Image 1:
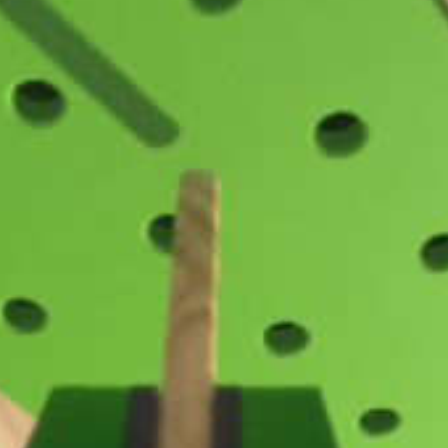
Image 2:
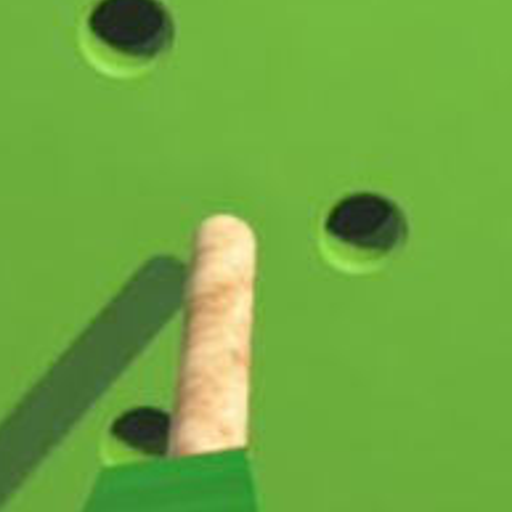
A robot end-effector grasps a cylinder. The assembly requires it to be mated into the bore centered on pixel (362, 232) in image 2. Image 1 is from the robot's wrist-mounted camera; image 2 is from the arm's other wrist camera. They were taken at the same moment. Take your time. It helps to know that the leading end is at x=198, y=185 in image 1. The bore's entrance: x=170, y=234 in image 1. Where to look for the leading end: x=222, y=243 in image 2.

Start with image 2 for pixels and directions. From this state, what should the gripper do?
Tilt the cylinder's tail end 6 degrees to the right and 3 degrees nearer to the camera, pivoting on its leading end. Move the cylinder 9.9 mm to the right and 3.2 mm further from the camera. Then slide it straight in.
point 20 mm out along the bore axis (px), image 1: x=172, y=364
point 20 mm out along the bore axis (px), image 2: x=405, y=401
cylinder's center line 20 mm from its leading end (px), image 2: x=206, y=443
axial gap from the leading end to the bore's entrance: 3.3 mm
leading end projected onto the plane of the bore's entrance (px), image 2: x=220, y=219
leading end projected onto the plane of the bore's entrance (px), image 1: x=197, y=166
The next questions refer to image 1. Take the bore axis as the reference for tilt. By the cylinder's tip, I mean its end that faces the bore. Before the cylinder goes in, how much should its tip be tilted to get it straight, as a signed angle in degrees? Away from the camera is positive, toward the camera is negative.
-6°
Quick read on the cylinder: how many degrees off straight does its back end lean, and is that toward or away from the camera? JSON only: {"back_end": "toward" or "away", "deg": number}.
{"back_end": "toward", "deg": 6}
